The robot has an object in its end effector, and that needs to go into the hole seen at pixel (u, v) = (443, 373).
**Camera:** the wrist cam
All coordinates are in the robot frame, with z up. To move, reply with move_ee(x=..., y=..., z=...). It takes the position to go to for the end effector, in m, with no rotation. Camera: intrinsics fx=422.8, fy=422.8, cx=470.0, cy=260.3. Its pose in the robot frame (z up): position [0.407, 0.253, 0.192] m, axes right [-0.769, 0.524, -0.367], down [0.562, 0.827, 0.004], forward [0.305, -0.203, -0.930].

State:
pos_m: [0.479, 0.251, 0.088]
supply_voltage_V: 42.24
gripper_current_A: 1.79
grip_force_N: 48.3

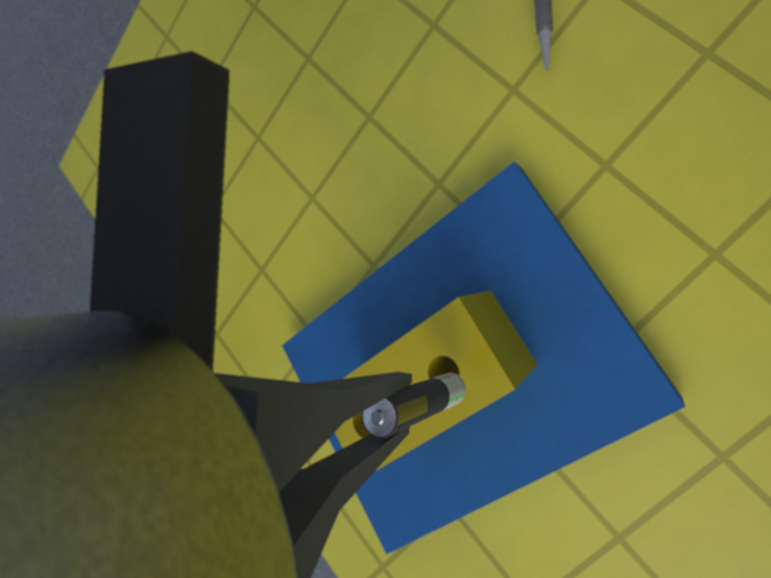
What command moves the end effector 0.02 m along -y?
move_ee(x=0.479, y=0.231, z=0.088)
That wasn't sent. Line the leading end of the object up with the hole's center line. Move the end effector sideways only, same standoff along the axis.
move_ee(x=0.485, y=0.245, z=0.088)
